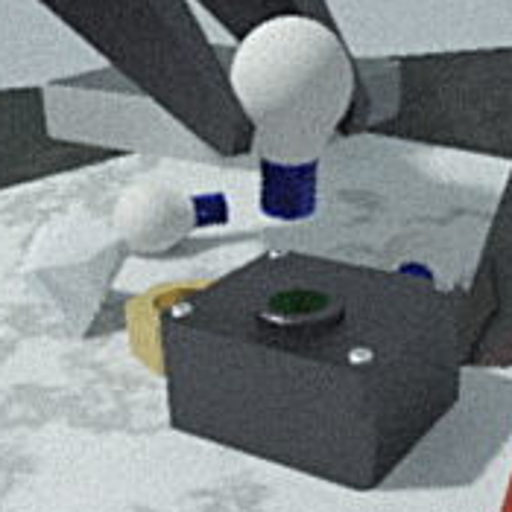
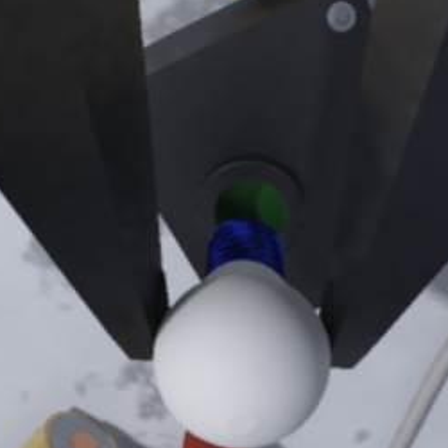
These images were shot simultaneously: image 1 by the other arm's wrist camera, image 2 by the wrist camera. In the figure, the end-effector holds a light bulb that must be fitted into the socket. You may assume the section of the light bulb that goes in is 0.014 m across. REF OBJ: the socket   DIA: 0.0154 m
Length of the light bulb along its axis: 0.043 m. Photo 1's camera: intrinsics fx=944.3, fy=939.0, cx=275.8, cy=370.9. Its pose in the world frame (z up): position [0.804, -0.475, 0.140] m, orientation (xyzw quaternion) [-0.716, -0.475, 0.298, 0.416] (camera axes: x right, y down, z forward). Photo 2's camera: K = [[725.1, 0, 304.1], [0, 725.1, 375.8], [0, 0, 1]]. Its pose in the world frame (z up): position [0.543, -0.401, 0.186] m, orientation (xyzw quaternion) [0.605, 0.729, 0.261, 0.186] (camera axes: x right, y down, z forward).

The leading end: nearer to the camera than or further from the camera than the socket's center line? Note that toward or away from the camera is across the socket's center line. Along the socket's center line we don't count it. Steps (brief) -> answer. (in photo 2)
Photo 2: leading end at (245, 249), socket at (250, 214)
Photo 1: leading end at (287, 209), socket at (299, 301)
Let g be the gap along the axis, d the offset away from photo 2's camera, and s the offset to the right in photo 2
s ≈ -0.8 mm
In photo 2 it looks 6.2 mm out along the axis: 0.42 g + 0.91 d + 0.01 s = 6.2
In photo 1 it looks 21.9 mm out along the axis: 0.91 g - 0.36 d + 0.2 s = 21.9
Solving: g = 22.8 mm, d = -3.7 mm
So: Nearer

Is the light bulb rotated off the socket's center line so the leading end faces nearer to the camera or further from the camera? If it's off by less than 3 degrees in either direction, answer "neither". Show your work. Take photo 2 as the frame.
Leading end at (245, 249)
30 mm back along its center line: (243, 359)
If it were straight, that would be at (241, 343)
The difference has a component of 16.7 px further from the camera
At about 5.44 px/mm, that's 16.7 / 5.44 = 3.1 mm
Its tail end leans asin(3.1 / 30) = 6° that way, so its leading end points nearer to the camera
So: Nearer

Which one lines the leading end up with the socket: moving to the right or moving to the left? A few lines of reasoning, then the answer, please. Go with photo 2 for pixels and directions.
Leading end at (245, 249), socket at (250, 214)
Gap along the axis ≈ 22.7 mm
Pushed straight in, it lands at (247, 197)
Its miss has a component of 3.8 px to the left
Scale that way ≈ 4.82 px/mm
Offset = 3.8 / 4.82 = 0.8 mm
So: Right
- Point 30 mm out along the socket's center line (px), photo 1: (296, 183)
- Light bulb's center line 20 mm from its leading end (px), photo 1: (290, 127)
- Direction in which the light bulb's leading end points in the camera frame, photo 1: [-0.03, 0.84, 0.55]
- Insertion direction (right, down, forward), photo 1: [0.03, 0.88, 0.48]
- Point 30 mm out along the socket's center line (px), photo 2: (248, 286)
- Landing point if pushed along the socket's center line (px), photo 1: (289, 297)

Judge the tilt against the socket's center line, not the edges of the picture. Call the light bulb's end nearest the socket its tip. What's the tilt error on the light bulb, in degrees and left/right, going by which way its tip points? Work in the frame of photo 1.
3° left

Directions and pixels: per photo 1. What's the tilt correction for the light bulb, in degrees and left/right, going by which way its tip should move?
3° right
